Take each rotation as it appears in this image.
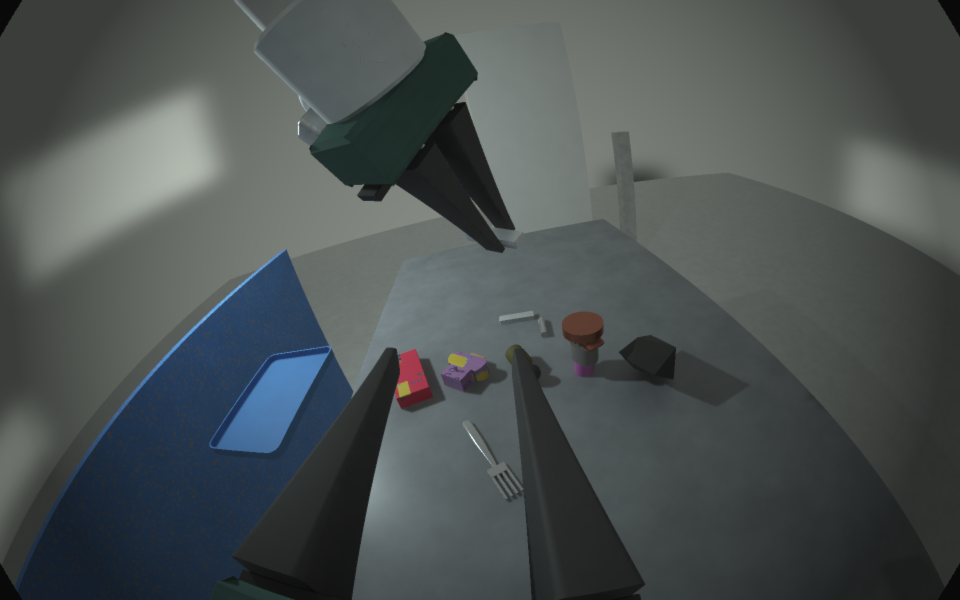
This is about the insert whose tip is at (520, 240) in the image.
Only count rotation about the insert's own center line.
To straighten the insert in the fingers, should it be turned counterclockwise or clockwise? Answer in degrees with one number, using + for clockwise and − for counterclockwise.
-20
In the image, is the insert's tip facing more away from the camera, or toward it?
Toward
